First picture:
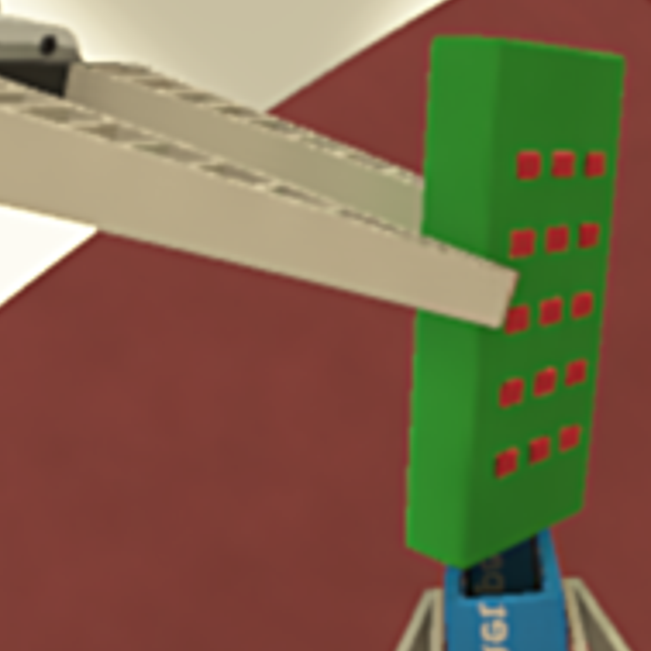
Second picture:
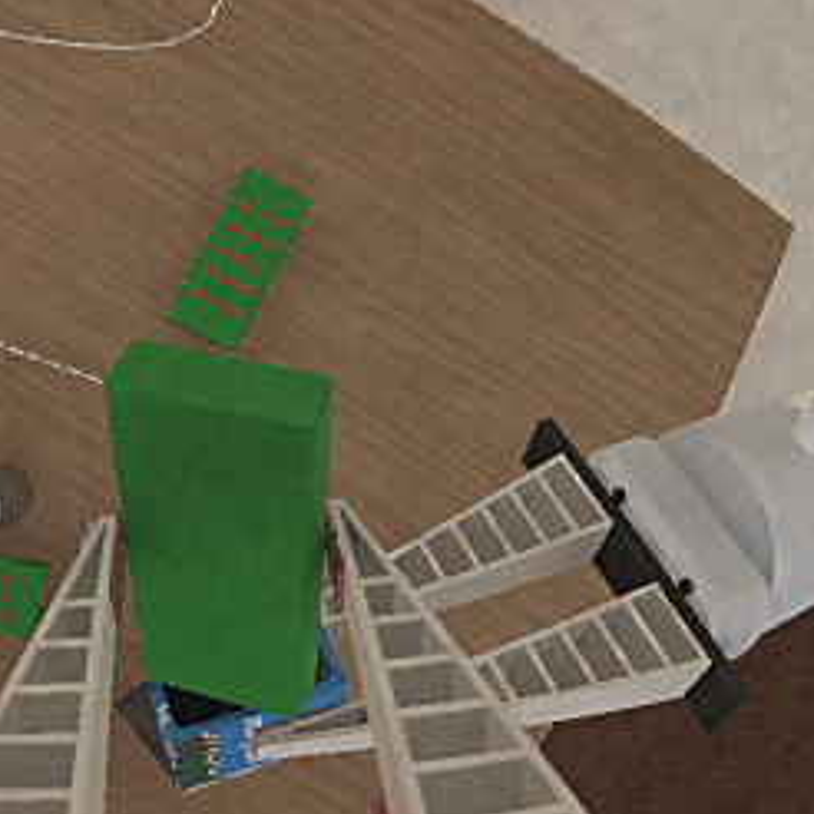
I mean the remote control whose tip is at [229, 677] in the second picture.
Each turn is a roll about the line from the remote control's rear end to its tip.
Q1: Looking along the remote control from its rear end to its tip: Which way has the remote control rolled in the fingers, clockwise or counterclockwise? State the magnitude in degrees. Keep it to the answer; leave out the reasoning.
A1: 23° clockwise
